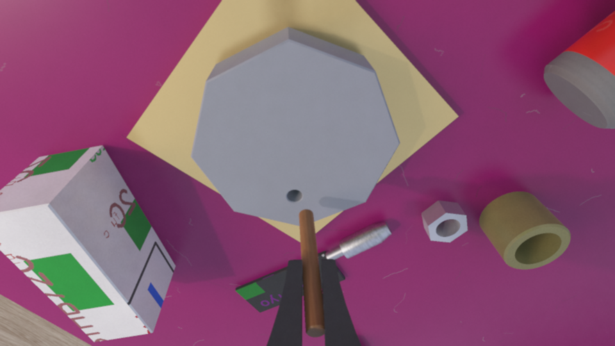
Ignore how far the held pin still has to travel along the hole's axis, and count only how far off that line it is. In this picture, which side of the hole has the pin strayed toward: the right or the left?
It has strayed toward the right.
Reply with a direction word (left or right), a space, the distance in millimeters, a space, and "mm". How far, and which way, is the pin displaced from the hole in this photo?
right 4 mm
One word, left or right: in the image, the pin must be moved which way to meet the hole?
left
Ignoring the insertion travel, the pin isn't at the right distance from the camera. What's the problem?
It's too far from the camera.
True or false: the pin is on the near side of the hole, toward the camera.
False
